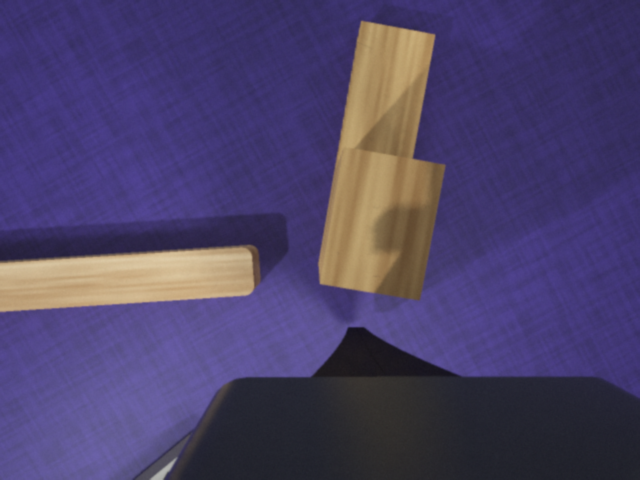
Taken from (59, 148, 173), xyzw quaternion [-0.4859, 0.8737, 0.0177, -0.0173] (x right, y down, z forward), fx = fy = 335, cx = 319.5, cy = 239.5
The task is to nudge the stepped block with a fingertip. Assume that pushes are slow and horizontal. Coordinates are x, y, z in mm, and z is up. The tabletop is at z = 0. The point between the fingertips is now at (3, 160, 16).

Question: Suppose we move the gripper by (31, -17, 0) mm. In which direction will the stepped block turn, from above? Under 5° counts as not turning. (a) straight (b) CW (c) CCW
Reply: a
